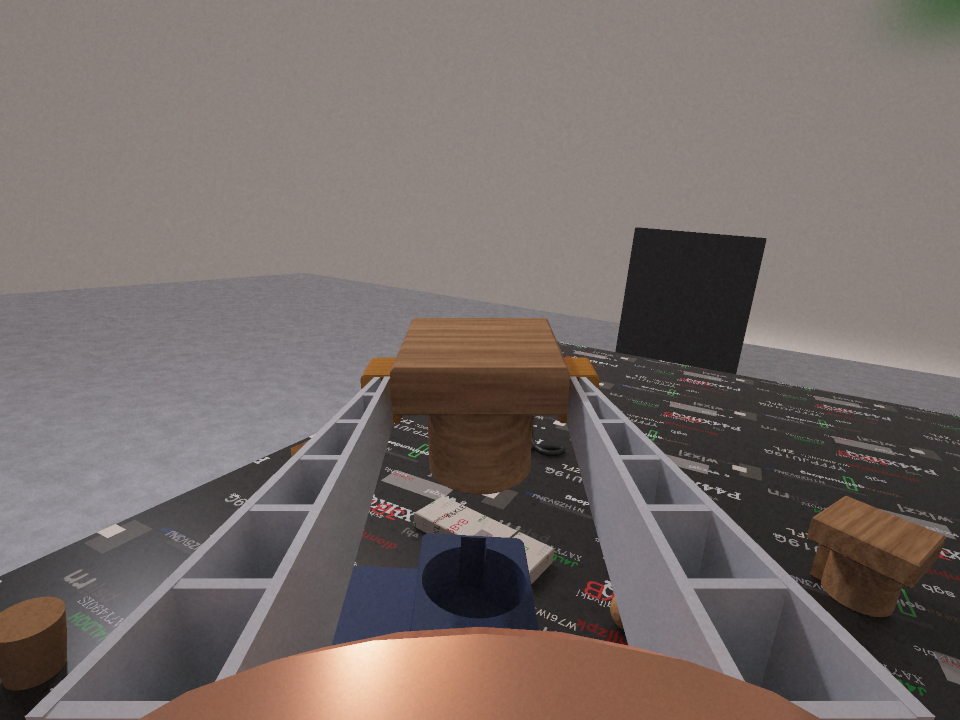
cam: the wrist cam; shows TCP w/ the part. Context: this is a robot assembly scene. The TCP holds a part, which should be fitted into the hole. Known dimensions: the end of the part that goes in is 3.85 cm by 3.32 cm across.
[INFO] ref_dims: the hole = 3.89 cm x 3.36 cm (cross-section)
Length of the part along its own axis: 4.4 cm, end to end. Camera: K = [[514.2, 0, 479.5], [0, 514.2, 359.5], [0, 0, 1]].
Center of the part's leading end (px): (479, 466)
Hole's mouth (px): (474, 578)
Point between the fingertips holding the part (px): (480, 380)
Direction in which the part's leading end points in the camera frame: [0.00, 0.93, 0.36]
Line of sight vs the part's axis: 57.1°
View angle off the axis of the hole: 51.7°
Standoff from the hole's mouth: 32.1 mm
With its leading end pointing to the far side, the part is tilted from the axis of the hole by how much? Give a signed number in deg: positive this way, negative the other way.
6.1
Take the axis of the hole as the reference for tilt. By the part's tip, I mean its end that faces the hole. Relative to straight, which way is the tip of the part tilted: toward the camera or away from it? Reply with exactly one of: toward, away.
away
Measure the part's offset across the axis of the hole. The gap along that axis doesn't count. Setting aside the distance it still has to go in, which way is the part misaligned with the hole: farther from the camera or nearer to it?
Farther
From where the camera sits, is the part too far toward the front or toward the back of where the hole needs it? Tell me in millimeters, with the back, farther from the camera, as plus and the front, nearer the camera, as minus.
+14.5 mm
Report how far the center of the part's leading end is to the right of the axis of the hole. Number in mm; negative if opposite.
-1.6
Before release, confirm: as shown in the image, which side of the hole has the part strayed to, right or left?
Left
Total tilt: 7.6°
